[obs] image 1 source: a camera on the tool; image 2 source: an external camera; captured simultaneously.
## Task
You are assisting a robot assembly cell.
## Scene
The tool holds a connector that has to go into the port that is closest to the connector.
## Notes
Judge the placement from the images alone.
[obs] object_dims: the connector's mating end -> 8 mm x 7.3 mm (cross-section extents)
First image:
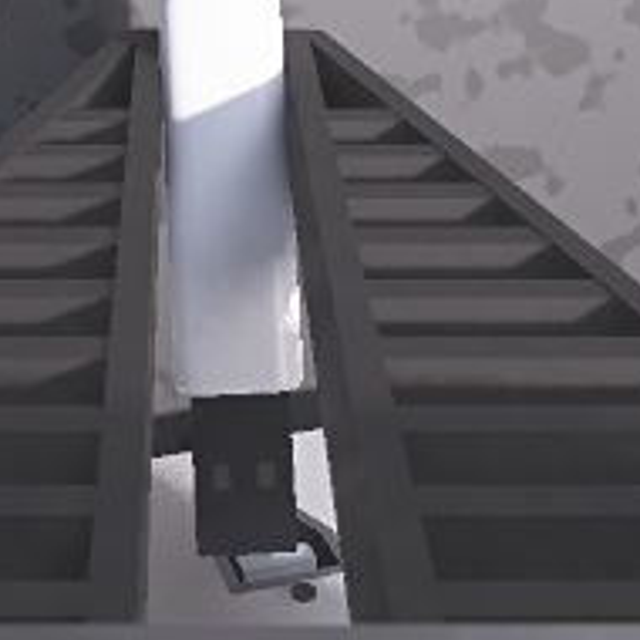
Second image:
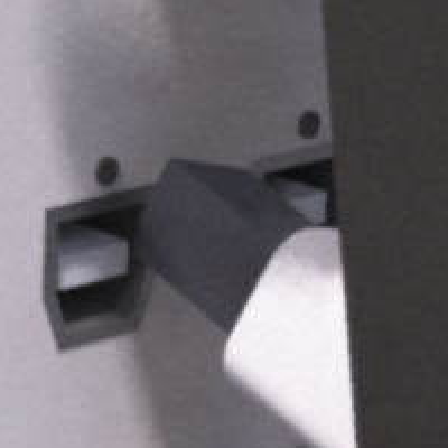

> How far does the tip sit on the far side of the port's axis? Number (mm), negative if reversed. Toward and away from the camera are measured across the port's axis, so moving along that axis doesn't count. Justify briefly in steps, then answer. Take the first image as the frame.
The first image: tip at (246,543), port at (275,548)
The second image: tip at (182,208), port at (101,268)
Let g be the gap along the axis, d the offset away from the first image's camera, and s the offset to the right in the first image
s ≈ -2.4 mm
In the first image it looks 0.3 mm out along the axis: 0.86 g + 0.51 d = 0.3
In the second image it looks -5.5 mm across the axis (down is positive): 0.99 d + 0.11 s = -5.5
Solving: g = 3.5 mm, d = -5.3 mm
Answer: -5.3
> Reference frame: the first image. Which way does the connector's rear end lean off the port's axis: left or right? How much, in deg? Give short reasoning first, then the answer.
Tip at (246,543)
30 mm back along its center line: (226,156)
If it were straight, that would be at (236,176)
The difference has a component of 11.2 px left
At about 12.14 px/mm, that's 11.2 / 12.14 = 0.9 mm
Its rear end leans asin(0.9 / 30) = 2° that way, so its tip points right
Answer: 2 degrees left
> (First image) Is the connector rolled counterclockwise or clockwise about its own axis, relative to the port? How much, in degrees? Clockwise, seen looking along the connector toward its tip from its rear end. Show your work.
Across its tip, its midline runs from (197,546) to (296,541)
Matched to the port, that would run from (199,549) to (294,537)
So it's rolled about 16° clockwise
Answer: 16 degrees clockwise
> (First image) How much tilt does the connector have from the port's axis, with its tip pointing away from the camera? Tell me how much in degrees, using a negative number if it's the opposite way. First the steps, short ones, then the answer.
If it were straight, the connector would be seen about 59° from end-on
It's seen about 77° from end-on
Its rear end leans 77 - 59 = 18° farther from the camera, so its tip points closer to the camera
Answer: -18
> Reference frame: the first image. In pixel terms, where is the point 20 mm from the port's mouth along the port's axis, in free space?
(269,314)
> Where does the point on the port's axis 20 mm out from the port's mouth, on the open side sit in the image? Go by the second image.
(322,344)
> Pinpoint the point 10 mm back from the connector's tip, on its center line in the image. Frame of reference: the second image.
(278,288)
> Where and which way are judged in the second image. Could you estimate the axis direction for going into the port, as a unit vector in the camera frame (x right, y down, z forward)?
[-0.68, -0.18, 0.71]
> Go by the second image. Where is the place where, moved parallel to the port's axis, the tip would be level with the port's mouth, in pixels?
(145,195)
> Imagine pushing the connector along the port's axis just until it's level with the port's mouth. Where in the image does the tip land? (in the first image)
(248,586)
